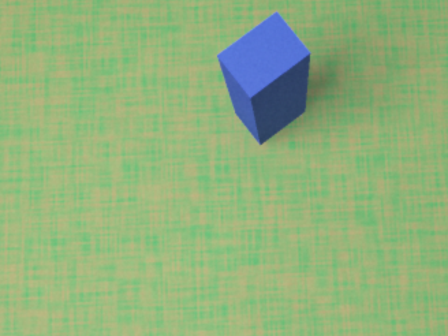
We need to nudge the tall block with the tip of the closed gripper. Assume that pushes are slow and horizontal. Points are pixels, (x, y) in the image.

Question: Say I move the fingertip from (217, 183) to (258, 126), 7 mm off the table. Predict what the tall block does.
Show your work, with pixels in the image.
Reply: In the image, it goes mostly up.
The center of mass is at (267, 87). Projected to the push's height, it's at (270, 109).
The push's line passes through the center of mass.
Pushing up, through the center of mass, slides it with almost no turn.
Answer: It slides along with almost no turn.
